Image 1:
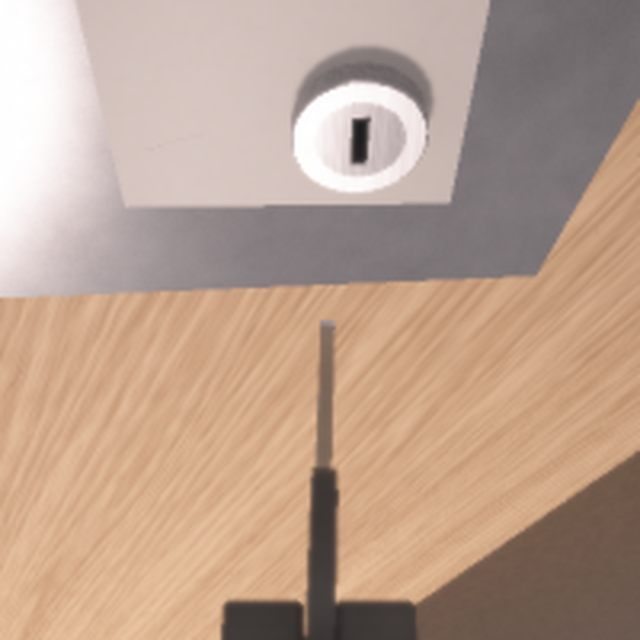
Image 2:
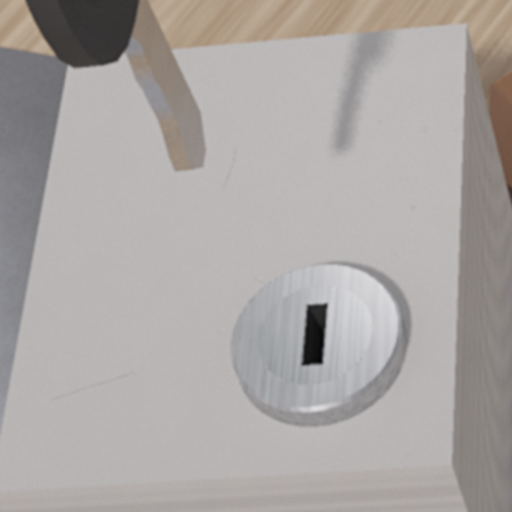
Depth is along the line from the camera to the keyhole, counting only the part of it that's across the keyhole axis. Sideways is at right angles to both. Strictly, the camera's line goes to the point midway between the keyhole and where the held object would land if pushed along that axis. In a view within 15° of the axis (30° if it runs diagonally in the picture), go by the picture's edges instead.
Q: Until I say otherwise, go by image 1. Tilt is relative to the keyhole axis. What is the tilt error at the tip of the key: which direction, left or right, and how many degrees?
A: Right, 2.4°
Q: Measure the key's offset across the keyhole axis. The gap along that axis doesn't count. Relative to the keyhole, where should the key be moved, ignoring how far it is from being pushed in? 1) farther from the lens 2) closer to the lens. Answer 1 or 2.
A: 1
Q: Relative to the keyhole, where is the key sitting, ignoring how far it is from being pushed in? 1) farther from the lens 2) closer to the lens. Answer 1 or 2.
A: 2
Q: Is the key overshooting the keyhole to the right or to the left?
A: left
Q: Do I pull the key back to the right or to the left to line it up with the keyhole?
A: right
